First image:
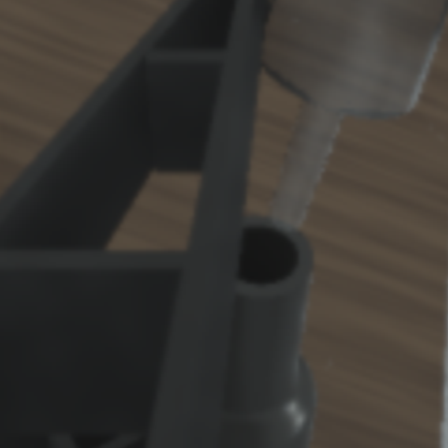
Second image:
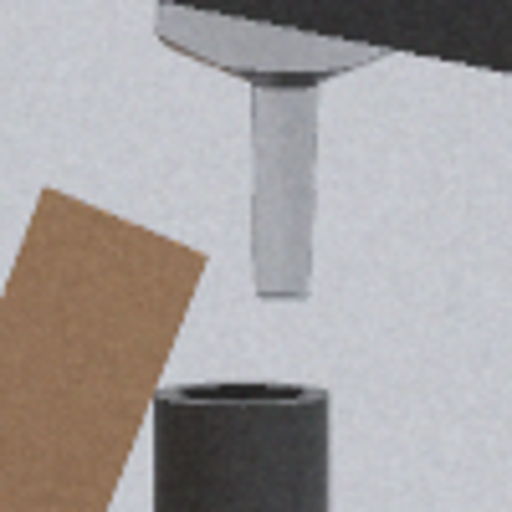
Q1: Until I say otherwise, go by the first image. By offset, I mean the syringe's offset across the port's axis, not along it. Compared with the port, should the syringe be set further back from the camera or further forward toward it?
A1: Further back
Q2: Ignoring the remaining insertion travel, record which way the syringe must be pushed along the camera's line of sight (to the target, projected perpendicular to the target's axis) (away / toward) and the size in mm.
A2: Away, 1.7 mm
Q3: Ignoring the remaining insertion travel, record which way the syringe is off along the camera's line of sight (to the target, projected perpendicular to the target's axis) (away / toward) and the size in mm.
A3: Toward, 1.7 mm
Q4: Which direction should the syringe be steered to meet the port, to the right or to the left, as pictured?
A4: It should be steered to the left.
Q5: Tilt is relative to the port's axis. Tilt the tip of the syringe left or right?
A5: Right
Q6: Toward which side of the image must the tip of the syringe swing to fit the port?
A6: Right
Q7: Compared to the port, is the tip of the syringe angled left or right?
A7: Left.
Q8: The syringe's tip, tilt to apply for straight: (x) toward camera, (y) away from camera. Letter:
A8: y
